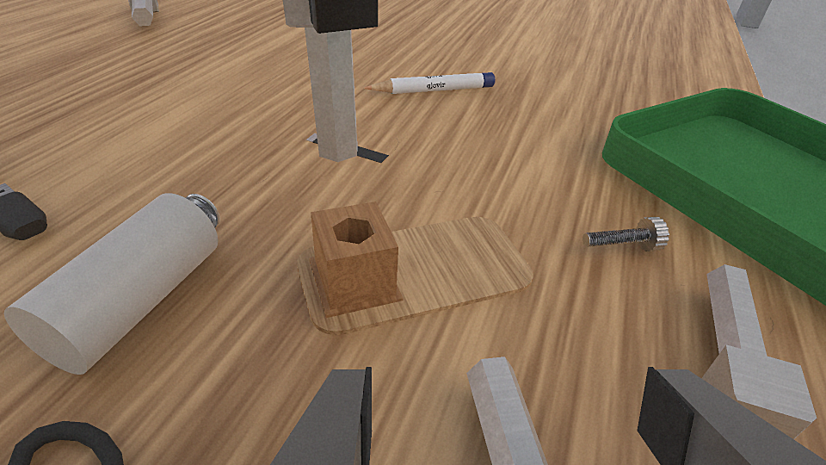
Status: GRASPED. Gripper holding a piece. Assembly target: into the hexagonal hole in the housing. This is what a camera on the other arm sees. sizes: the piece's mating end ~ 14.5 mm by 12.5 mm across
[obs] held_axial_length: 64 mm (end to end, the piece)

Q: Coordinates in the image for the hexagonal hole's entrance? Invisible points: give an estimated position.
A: [353, 228]

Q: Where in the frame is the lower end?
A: [338, 150]

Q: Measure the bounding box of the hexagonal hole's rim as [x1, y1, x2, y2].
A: [332, 216, 373, 242]

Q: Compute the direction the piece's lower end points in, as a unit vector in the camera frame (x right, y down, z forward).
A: [-0.03, 0.75, 0.66]

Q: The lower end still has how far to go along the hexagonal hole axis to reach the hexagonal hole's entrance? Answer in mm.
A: 21.4 mm

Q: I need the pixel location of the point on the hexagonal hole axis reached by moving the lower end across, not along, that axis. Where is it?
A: [351, 176]

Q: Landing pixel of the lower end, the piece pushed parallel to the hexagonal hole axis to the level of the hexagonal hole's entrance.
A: [340, 201]

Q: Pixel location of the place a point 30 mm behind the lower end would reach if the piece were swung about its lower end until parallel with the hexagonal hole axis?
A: [334, 63]

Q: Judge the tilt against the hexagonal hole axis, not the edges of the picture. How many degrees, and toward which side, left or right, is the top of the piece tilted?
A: 2.0 degrees, left

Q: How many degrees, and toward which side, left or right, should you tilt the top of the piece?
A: 2.0 degrees, right

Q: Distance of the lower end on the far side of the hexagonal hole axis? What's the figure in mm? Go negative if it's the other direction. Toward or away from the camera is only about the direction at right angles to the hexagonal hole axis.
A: 16.1

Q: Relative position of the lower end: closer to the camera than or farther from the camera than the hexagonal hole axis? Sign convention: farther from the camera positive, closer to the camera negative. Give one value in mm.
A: 16.1

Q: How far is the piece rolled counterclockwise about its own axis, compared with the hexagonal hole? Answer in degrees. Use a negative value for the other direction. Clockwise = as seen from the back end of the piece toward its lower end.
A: -15.7

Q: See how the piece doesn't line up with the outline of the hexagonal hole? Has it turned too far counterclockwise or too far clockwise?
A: clockwise
